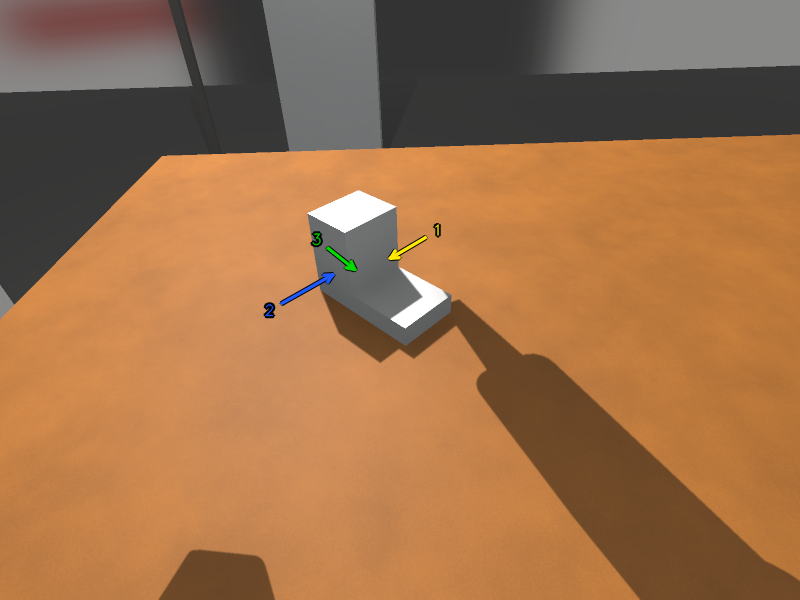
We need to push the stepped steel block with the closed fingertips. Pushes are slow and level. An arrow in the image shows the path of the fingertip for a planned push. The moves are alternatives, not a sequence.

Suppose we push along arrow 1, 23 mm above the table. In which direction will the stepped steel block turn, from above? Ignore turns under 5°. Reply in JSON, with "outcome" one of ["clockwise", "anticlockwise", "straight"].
{"outcome": "clockwise"}

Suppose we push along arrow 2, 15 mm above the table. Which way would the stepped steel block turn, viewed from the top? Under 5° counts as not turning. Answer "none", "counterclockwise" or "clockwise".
clockwise
